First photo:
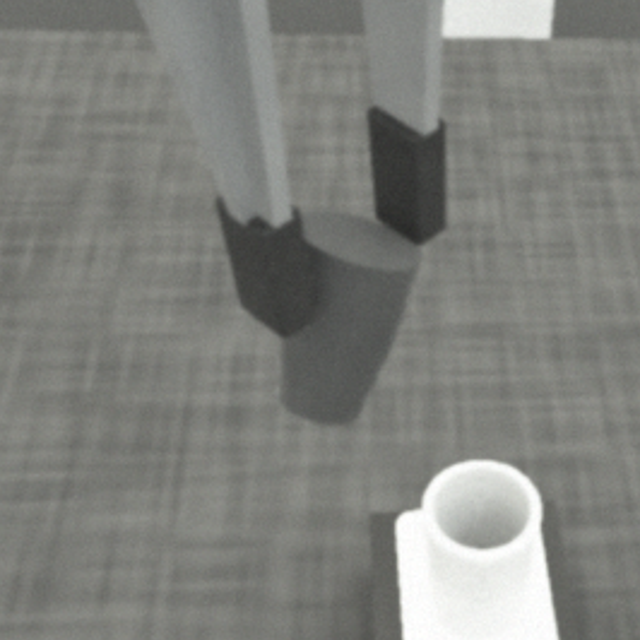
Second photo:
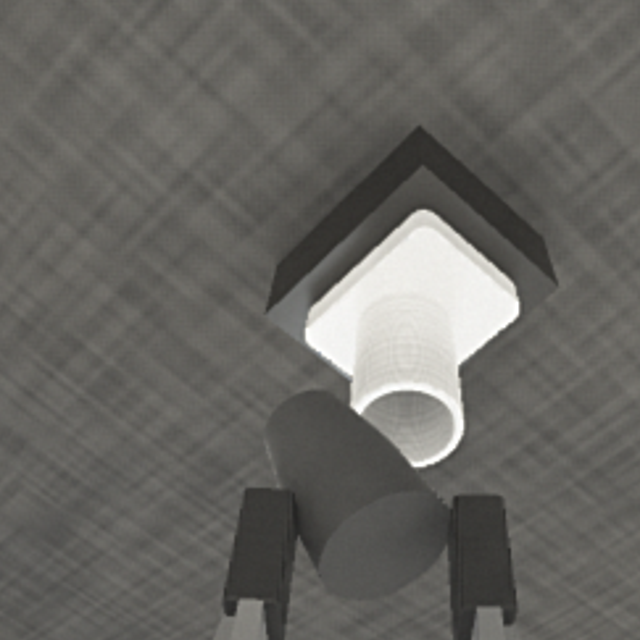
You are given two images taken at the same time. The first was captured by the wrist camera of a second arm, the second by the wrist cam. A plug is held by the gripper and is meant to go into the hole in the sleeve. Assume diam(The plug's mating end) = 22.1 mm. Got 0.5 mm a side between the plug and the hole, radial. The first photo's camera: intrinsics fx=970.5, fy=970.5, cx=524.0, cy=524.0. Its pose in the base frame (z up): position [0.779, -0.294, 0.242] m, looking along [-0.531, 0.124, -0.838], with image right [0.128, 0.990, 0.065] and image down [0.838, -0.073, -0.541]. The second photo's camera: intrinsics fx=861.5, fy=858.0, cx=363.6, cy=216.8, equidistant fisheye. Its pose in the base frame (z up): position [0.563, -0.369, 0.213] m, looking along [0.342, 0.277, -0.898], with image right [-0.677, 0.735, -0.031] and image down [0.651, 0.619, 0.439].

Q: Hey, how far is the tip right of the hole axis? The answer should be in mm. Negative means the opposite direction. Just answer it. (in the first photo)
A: -33

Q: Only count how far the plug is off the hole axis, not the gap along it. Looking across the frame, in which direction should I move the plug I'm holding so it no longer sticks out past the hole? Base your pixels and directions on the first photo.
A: To the right.

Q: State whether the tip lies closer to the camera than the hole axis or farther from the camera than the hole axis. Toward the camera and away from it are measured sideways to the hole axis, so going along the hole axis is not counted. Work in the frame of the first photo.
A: Farther

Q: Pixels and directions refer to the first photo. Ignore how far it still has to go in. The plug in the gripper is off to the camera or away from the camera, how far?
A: Away from the camera, 6 mm.

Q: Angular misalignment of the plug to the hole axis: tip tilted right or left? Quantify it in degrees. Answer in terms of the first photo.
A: 18° left

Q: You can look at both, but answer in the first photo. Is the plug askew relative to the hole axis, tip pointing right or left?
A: Left

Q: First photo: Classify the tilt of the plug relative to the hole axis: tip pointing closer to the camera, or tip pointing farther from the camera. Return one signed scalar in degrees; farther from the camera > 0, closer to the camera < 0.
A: -20

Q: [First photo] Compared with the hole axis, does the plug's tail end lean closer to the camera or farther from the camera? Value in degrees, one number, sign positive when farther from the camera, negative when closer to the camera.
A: 20
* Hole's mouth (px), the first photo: (482, 507)
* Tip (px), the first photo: (320, 401)
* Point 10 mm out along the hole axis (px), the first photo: (483, 482)
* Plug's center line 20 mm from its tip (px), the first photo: (342, 311)
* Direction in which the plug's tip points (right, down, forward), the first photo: [-0.32, 0.78, 0.54]
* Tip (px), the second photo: (306, 427)
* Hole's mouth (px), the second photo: (406, 427)
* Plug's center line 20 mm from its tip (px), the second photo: (350, 492)
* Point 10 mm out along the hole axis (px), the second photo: (406, 456)
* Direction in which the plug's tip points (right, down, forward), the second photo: [-0.42, -0.38, 0.83]
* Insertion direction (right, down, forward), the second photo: [0.03, -0.44, 0.90]
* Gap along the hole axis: 33 mm
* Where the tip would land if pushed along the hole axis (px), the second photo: (319, 331)
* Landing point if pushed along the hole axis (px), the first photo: (336, 493)

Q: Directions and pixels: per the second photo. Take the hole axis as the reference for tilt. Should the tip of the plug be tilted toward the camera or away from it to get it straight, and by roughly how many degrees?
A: Toward the camera, 3°

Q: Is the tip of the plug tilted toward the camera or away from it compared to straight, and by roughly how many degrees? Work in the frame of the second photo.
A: Away from the camera, 3°
